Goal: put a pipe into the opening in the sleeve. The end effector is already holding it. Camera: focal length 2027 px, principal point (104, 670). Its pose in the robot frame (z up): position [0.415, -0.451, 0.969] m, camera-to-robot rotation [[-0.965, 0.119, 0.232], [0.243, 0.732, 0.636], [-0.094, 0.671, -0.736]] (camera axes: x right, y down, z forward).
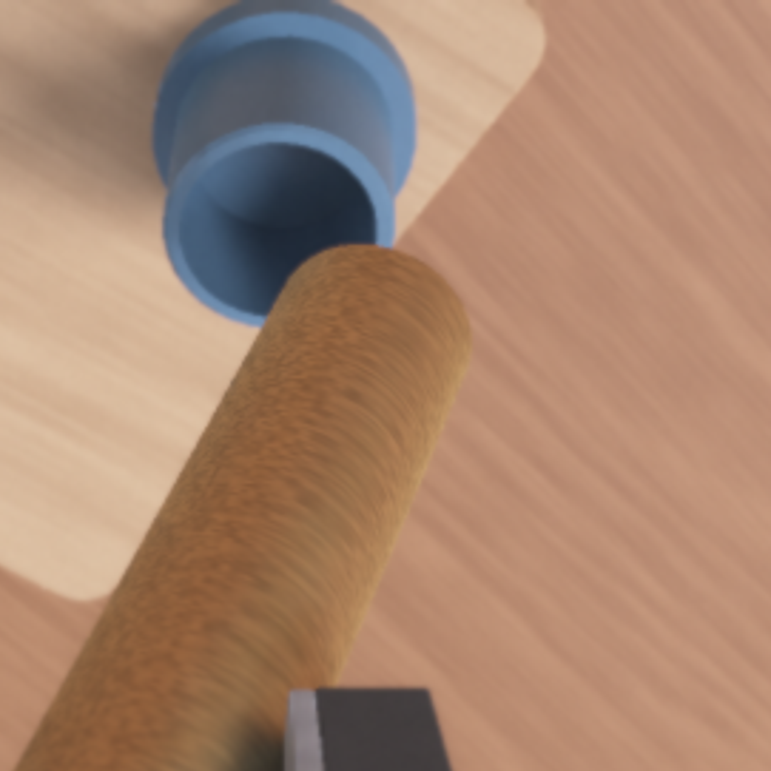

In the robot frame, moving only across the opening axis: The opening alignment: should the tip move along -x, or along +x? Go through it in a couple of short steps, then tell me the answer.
Move right ≈ -7.3 mm, along [-0.98, 0.20, 0.00]
Move farther from the camera ≈ 3.6 mm, along [0.20, 0.98, 0.00]
x: -7.3 × -0.98 + 3.6 × 0.2 = 7.9 mm
Answer: +x
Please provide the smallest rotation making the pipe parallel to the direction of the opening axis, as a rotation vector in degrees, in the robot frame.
[-4, -14, 0]
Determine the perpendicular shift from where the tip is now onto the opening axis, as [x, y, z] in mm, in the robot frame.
[7.9, 2.0, 0.0]
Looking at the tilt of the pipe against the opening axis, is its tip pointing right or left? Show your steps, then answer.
Tip at (372, 334)
30 mm back along its center line: (248, 590)
If it were straight, that would be at (374, 608)
The difference has a component of 126.0 px left
At about 16.67 px/mm, that's 126.0 / 16.67 = 7.6 mm
Its rear end leans asin(7.6 / 30) = 15° that way, so its tip points right
Answer: right
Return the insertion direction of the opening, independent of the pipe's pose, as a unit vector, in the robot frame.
[0.00, 0.00, -1.00]
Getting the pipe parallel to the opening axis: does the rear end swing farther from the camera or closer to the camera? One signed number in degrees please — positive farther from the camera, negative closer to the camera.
1
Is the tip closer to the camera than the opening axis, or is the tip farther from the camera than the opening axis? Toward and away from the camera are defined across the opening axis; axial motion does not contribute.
closer
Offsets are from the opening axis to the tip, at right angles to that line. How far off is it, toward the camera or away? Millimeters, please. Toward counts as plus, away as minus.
+3.6 mm
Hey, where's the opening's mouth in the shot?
(277, 233)
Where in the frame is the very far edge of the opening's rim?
(276, 317)
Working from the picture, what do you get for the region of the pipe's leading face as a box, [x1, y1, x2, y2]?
[276, 244, 471, 419]
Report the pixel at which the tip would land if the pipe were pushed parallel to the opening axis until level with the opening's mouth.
(371, 193)
